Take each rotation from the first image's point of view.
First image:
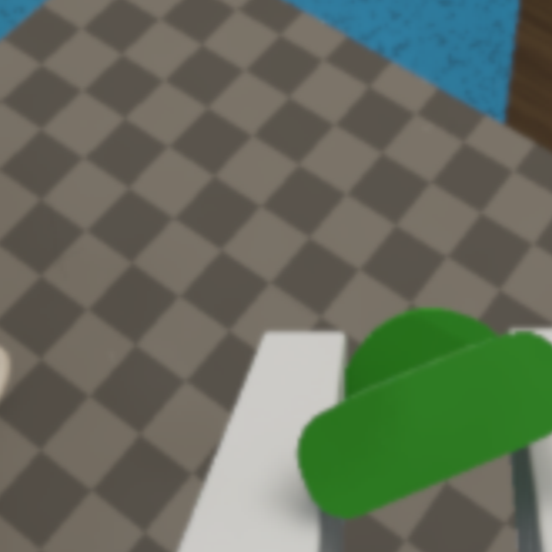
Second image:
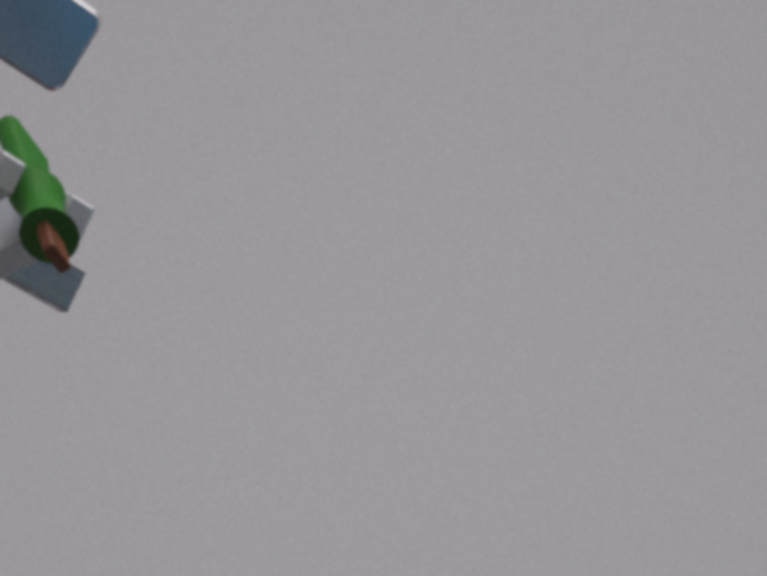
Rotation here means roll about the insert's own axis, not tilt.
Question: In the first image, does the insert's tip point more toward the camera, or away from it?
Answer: Away

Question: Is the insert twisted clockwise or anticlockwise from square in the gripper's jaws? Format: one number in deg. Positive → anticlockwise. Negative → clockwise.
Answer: 20.8
